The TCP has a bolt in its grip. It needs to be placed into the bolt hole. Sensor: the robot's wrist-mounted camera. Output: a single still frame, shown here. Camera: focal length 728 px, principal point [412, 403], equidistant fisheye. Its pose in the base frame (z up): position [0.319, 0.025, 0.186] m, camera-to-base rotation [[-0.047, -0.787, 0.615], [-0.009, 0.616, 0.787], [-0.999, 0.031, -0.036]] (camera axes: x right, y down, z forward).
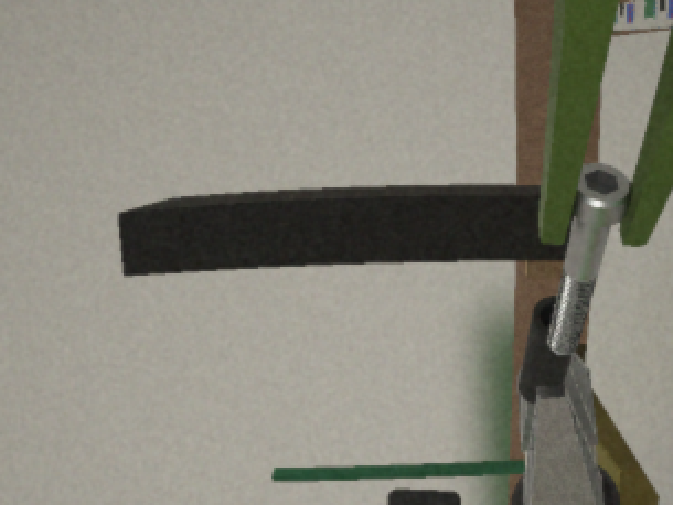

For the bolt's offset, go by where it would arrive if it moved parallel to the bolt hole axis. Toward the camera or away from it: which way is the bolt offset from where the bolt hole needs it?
Toward

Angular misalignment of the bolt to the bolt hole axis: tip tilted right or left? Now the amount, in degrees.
1° right

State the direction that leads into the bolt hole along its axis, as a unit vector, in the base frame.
[0.18, 0.98, -0.05]

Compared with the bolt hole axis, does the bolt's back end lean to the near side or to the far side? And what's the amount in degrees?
1° to the far side

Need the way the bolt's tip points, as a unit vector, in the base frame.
[0.16, 0.99, -0.05]

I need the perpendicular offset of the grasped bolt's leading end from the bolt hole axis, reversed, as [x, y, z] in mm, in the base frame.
[8.7, -1.6, -0.2]

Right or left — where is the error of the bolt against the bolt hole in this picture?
Right

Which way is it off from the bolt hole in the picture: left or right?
Right

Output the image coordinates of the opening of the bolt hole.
[557, 316]

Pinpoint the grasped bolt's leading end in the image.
[562, 342]

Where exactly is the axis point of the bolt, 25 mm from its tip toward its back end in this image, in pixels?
[578, 280]

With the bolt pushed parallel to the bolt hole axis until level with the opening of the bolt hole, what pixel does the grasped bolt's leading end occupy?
[562, 345]

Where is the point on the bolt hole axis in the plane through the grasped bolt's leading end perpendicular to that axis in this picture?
[558, 313]

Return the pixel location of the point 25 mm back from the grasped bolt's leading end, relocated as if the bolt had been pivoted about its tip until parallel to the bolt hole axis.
[579, 282]
